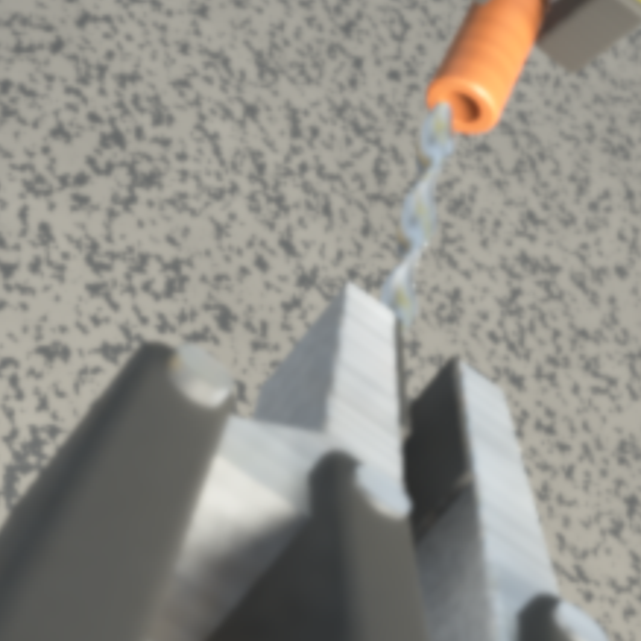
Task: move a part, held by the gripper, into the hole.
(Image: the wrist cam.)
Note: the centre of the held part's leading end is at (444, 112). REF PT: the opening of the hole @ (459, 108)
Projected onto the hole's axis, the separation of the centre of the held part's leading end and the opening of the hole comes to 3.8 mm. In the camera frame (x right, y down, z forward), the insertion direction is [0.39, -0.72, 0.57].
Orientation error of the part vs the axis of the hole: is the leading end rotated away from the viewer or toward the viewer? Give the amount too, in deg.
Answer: 4.1 deg toward
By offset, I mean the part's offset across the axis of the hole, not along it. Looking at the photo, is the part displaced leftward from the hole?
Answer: Yes
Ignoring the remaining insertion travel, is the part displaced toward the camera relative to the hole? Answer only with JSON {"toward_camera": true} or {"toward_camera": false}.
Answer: {"toward_camera": true}
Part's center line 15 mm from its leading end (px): (415, 229)
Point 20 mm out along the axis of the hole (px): (393, 243)
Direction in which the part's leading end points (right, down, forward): [0.24, -0.82, 0.52]
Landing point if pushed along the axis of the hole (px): (456, 88)
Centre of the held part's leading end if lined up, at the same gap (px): (448, 132)
